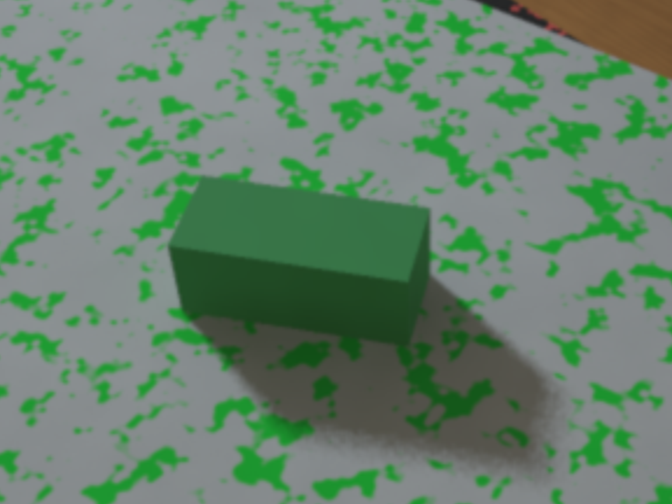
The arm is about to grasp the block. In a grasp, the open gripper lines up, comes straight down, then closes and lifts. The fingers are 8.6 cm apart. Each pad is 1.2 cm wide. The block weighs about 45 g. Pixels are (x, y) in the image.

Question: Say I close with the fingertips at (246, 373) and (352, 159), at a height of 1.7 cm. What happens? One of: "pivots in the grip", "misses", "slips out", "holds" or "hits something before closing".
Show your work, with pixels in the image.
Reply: Way in: clear.
The fingers overlap it by 0.9 cm from their tips.
Width at the pads: 2.9 cm
Once gripped, the pads press on it head-on.
Weight: about 45 g
Center of mass: (304, 260), 0.1 cm horizontally from the middle of where it's gripped
The pads can hold that.
Answer: holds
